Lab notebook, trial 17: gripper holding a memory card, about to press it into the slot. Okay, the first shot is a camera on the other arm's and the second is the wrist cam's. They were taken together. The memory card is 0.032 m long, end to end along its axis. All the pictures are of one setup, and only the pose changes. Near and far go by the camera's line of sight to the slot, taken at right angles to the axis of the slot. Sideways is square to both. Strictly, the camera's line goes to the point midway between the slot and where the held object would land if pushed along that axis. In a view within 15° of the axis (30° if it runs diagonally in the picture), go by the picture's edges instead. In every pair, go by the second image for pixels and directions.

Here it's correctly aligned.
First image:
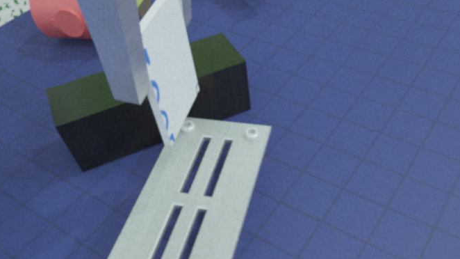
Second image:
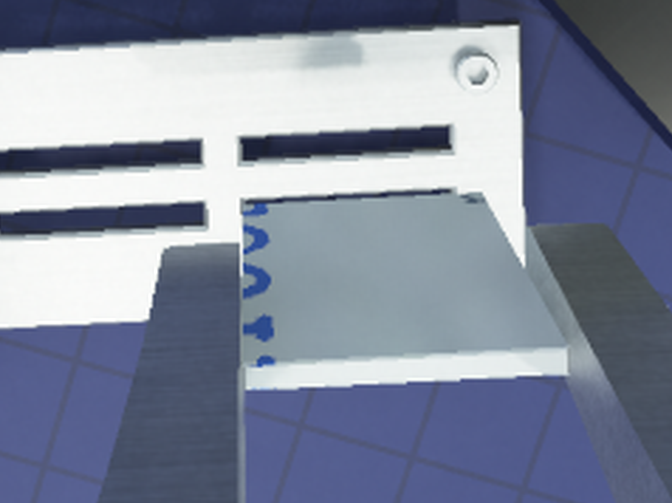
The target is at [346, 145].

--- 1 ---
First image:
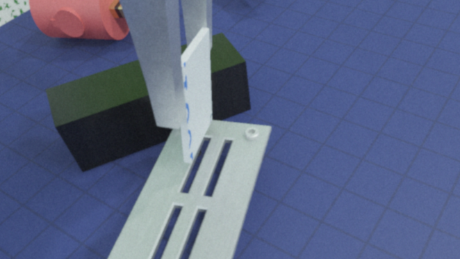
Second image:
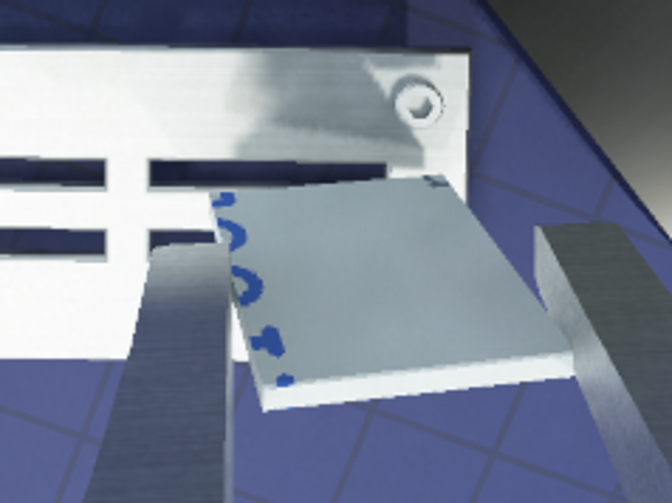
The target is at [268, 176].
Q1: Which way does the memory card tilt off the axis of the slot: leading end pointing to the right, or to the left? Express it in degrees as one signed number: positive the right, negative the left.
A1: -8
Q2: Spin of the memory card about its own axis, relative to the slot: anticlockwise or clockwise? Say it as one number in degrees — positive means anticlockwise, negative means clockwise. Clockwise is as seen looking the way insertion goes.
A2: 2

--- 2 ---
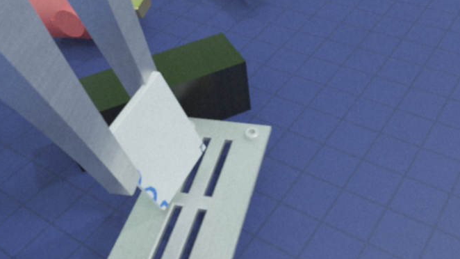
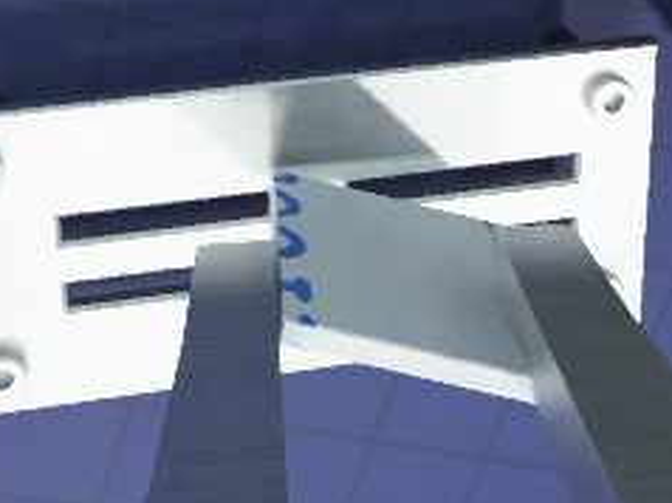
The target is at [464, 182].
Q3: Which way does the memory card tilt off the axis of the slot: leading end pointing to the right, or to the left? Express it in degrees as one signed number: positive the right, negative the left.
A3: 3
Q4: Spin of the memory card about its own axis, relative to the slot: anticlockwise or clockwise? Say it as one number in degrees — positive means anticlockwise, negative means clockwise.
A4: -17

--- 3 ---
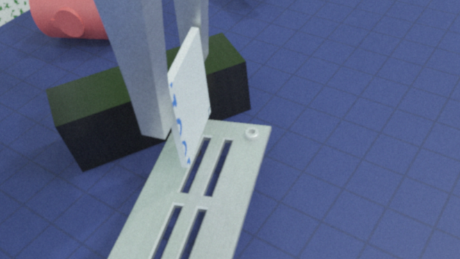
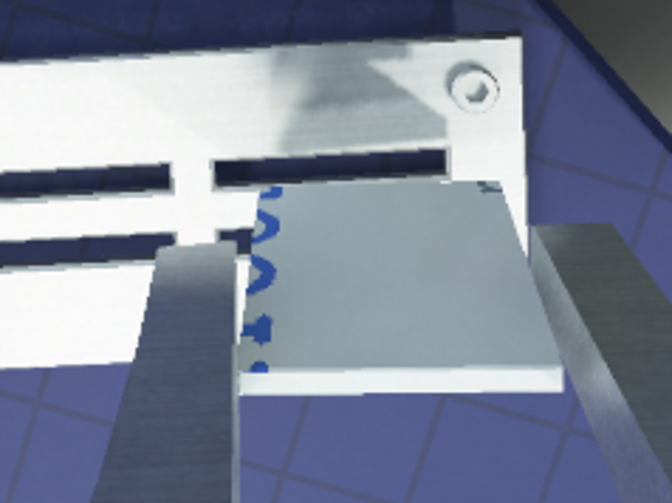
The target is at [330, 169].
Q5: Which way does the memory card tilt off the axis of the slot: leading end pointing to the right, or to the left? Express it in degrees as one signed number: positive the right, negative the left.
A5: 5
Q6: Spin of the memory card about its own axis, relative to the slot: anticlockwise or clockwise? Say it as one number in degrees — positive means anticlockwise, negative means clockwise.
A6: 0
